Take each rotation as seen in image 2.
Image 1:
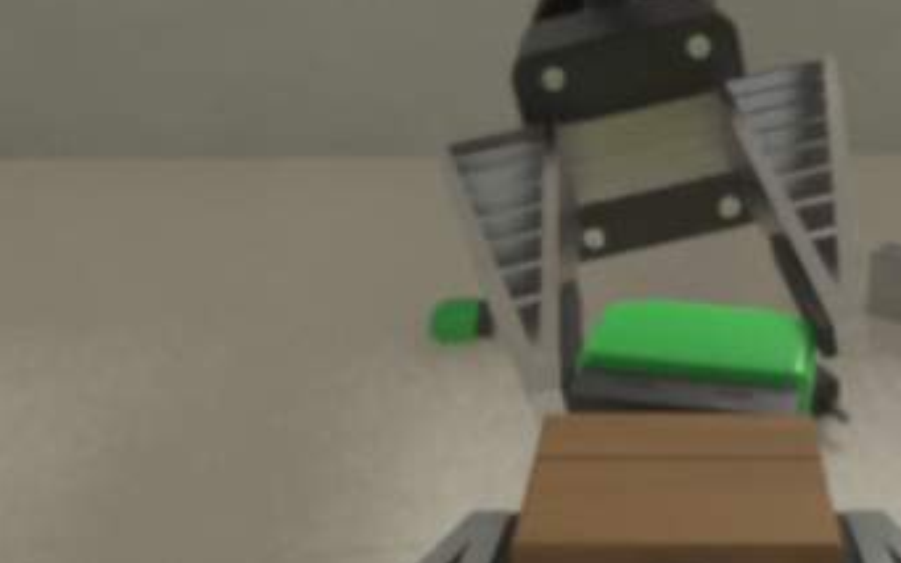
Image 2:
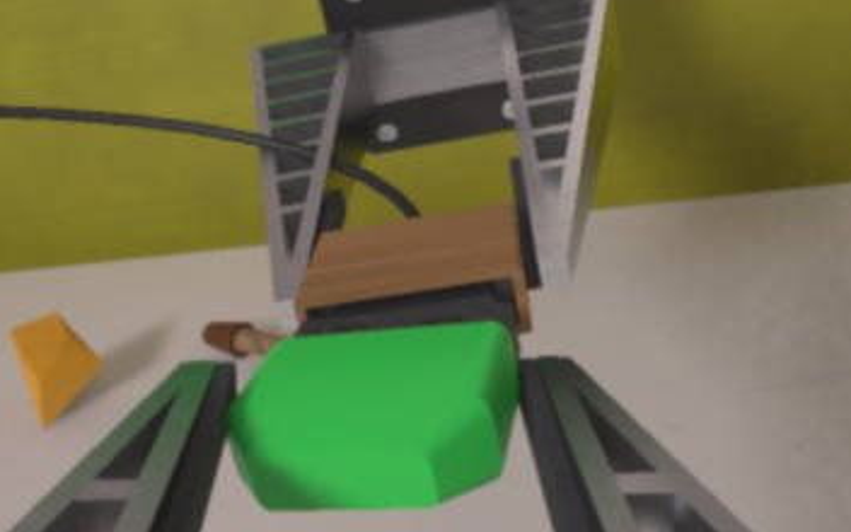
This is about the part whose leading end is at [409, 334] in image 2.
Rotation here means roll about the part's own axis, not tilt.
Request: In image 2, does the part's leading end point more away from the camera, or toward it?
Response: Away

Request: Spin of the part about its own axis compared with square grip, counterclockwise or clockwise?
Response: Counterclockwise
